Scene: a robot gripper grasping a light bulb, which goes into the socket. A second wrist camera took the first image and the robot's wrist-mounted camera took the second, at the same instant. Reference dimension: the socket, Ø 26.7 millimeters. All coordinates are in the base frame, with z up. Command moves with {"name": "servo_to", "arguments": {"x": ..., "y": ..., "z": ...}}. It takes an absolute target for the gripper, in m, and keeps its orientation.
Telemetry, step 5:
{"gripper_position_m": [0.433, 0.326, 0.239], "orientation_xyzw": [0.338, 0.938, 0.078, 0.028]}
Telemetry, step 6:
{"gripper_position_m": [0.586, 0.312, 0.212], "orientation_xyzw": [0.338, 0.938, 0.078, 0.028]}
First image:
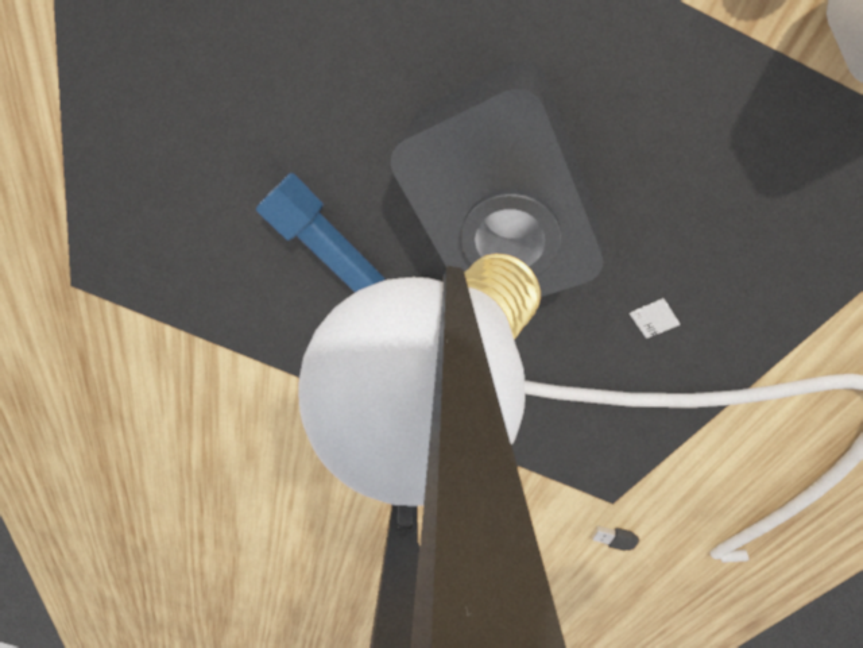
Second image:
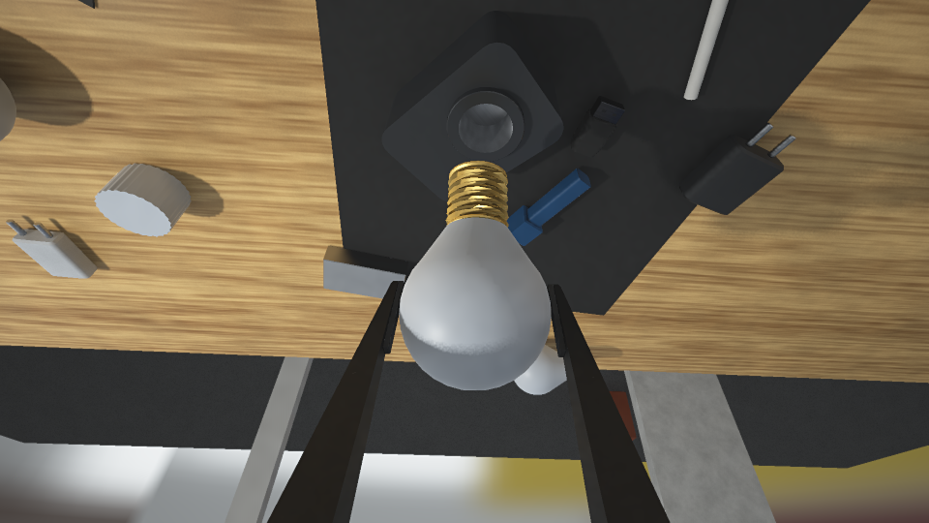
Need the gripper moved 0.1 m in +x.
{"name": "servo_to", "arguments": {"x": 0.686, "y": 0.312, "z": 0.212}}
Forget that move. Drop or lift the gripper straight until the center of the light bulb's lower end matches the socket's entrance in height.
{"name": "servo_to", "arguments": {"x": 0.586, "y": 0.312, "z": 0.175}}
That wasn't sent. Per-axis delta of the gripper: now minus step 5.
[0.153, -0.014, -0.027]
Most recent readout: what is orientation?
[0.338, 0.938, 0.078, 0.028]
